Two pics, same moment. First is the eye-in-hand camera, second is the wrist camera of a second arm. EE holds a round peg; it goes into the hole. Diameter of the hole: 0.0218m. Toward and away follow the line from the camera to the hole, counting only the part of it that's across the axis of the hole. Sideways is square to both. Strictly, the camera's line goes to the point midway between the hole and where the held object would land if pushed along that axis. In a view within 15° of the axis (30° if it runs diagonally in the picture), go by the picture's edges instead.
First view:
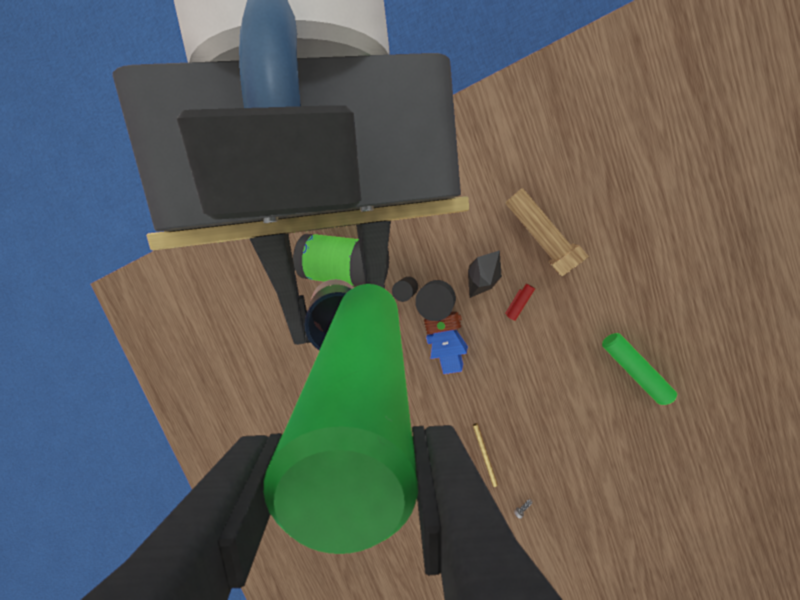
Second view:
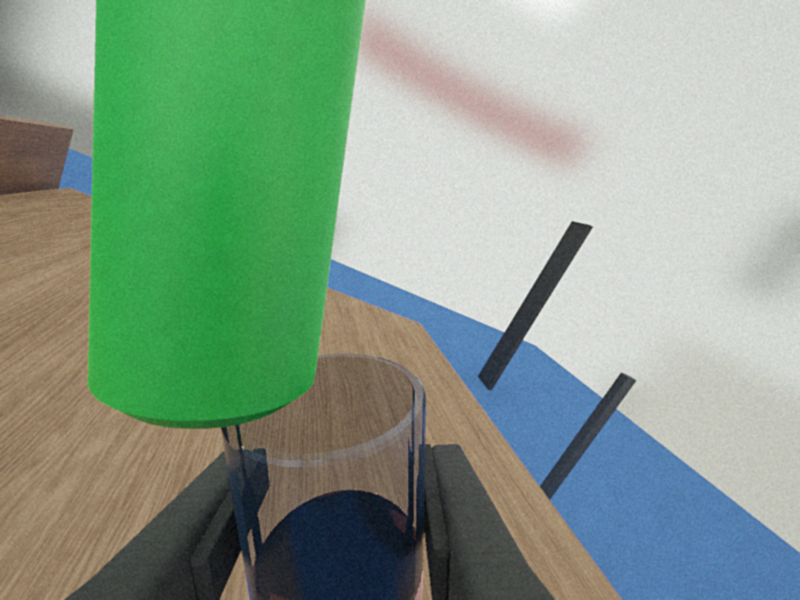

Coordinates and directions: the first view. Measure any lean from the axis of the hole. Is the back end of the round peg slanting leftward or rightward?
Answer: It slants leftward.
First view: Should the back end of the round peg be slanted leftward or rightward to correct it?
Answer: It should be slanted rightward.
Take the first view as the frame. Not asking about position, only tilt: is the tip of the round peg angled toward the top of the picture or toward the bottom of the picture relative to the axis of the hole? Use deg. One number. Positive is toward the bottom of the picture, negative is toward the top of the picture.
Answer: -7.2
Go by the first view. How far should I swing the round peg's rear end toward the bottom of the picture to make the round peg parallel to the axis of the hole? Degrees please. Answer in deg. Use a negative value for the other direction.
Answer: -7.2
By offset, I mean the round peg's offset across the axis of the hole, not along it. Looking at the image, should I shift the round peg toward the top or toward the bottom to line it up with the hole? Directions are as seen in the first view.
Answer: Shift it toward the bottom of the image.
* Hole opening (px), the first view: [338, 324]
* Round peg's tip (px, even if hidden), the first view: [368, 310]
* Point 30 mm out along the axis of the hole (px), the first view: [341, 346]
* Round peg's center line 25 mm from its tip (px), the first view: [365, 336]
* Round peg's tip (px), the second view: [215, 386]
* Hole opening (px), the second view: [328, 393]
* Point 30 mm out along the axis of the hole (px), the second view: [311, 133]
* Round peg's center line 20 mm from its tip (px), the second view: [231, 204]
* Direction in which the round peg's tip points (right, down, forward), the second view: [-0.17, 0.97, 0.16]
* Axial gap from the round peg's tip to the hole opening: 3 mm
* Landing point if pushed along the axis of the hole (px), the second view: [219, 413]
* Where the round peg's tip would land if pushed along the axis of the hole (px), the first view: [367, 309]
